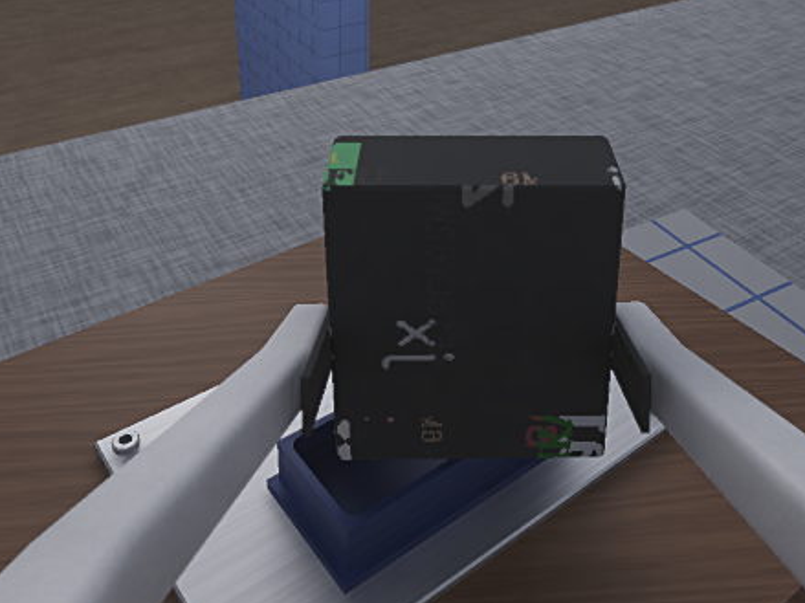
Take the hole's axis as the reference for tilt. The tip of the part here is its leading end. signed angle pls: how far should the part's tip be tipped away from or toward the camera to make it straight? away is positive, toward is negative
+3°

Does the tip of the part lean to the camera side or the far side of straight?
It leans to the camera side, by 3°.

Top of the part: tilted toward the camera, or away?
Away

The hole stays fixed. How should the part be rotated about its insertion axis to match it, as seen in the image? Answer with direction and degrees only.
counterclockwise 38 degrees

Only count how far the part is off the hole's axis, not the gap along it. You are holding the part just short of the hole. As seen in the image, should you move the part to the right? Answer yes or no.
No

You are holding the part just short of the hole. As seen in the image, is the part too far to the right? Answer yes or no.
Yes

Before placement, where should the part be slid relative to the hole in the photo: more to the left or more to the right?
It should be slid more to the left.

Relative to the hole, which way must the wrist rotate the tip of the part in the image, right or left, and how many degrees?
Left, 2 degrees

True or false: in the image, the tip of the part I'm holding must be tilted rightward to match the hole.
False

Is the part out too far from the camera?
No

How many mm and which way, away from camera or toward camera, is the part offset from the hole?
4.0 mm toward the camera.
